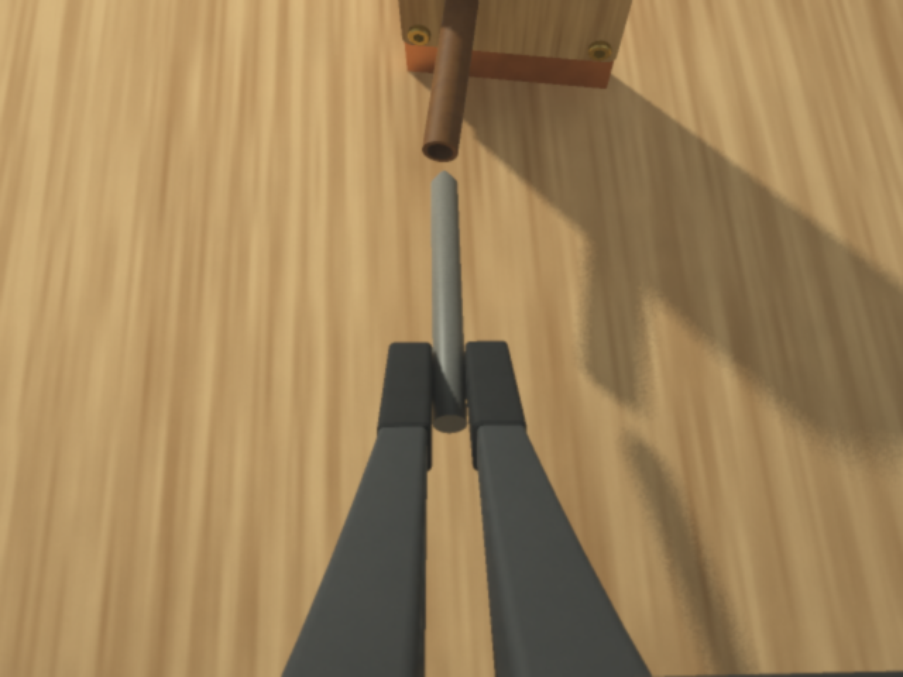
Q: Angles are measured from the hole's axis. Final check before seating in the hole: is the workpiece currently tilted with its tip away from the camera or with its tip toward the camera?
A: It is tilted with its tip 19° away from the camera.
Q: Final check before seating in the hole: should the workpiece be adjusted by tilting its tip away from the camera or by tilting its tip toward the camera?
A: It should be adjusted by tilting its tip 19° toward the camera.
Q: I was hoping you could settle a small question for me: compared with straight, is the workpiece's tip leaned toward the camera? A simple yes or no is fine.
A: No
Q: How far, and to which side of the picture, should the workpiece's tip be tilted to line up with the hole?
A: 6° to the right
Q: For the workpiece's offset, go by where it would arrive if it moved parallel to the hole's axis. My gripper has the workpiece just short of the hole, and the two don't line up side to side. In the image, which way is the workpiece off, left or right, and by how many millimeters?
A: Right, 2 mm
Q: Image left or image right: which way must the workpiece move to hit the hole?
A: Image left
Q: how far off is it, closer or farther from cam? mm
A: closer, 4 mm
